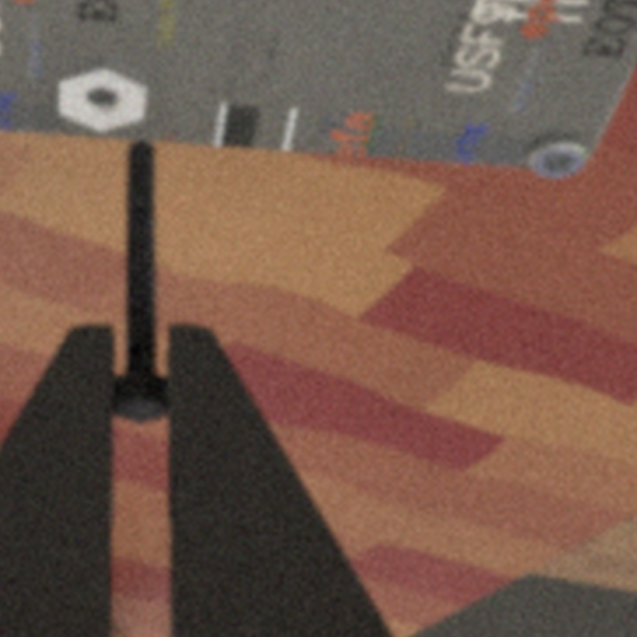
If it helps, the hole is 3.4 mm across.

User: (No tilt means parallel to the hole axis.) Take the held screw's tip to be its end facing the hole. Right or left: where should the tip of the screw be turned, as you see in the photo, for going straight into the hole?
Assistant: right

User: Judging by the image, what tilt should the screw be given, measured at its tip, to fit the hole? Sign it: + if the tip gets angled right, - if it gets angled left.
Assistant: 2°

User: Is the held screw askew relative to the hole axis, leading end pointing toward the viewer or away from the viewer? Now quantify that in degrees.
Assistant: toward, 1°

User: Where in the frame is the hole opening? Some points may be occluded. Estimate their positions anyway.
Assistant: (102, 101)

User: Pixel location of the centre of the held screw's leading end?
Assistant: (141, 147)

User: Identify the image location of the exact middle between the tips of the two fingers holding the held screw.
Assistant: (141, 340)

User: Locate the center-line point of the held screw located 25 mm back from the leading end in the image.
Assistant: (140, 393)

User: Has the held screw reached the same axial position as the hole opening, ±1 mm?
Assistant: no

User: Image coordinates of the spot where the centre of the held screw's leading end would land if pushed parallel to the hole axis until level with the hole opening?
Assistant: (142, 104)

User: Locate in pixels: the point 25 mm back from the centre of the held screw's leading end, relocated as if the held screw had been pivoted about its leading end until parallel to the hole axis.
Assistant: (131, 390)

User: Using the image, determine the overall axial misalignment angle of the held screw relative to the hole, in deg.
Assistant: 2°
